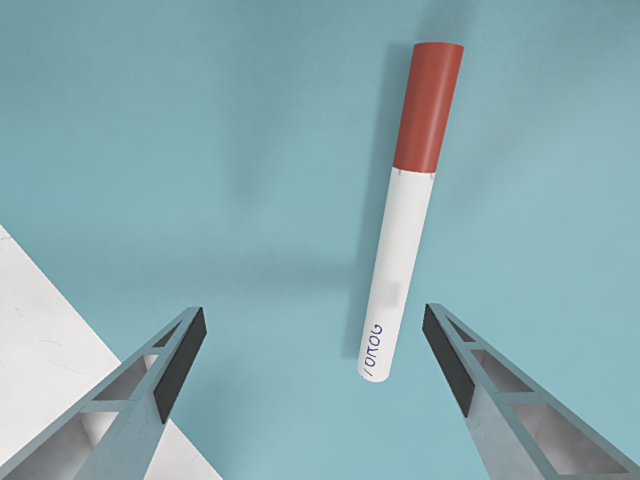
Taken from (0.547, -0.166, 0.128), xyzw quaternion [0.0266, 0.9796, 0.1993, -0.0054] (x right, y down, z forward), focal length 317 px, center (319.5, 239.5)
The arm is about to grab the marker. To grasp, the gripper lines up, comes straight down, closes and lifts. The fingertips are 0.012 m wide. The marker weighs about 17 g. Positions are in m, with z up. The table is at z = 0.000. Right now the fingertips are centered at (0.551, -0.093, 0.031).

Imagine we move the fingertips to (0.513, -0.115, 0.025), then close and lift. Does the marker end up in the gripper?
No

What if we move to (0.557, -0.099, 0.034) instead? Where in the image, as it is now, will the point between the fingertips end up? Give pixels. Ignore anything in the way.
(297, 309)
